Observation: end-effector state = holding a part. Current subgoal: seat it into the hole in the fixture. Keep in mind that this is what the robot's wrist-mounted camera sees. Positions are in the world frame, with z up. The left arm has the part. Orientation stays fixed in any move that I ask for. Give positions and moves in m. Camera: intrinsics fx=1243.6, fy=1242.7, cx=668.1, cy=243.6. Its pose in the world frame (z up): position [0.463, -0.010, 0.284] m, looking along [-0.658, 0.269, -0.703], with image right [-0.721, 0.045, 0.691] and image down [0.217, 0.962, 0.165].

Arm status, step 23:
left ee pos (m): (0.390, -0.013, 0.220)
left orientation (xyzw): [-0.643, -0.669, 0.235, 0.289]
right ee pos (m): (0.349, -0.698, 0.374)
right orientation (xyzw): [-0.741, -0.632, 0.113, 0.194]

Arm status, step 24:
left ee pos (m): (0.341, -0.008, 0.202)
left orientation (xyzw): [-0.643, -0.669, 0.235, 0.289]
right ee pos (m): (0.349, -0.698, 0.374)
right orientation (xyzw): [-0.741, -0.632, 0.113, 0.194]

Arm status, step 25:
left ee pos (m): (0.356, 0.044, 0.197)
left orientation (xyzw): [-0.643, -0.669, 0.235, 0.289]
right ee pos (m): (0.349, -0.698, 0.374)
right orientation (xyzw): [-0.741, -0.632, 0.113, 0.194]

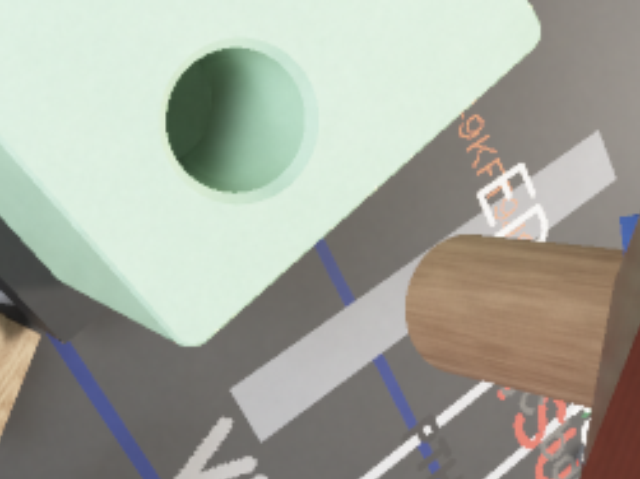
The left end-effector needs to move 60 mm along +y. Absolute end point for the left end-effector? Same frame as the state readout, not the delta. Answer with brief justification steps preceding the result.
Now at (0.356, 0.044, 0.197)
Move by (0.000, 0.060, 0.000)
x: 0.356 + 0.000 = 0.356
y: 0.044 + 0.060 = 0.104
z: 0.197 + 0.000 = 0.197
Final answer: (0.356, 0.104, 0.197)
